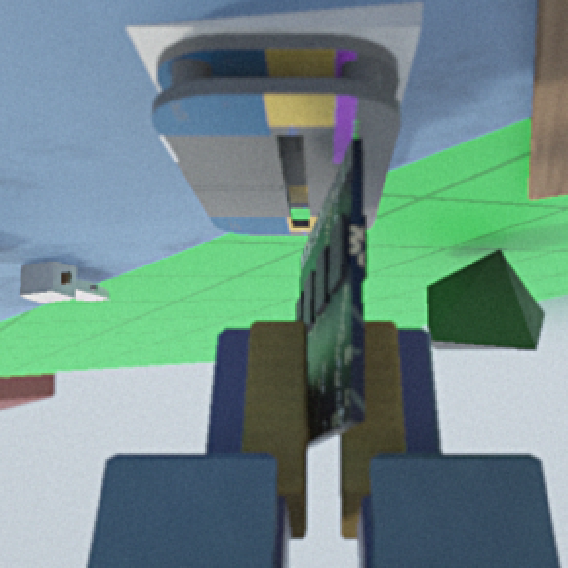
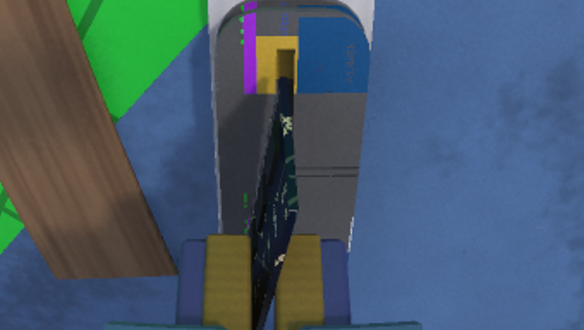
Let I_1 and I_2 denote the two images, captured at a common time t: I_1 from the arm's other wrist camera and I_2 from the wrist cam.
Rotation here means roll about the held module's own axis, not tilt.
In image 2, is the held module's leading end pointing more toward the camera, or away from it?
away
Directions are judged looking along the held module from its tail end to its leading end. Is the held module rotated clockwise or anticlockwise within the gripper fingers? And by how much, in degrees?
9° clockwise
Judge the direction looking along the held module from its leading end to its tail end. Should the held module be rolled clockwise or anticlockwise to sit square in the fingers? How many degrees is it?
9° clockwise
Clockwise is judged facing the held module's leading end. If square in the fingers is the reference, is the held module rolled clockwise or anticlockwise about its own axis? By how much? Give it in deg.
9° anticlockwise
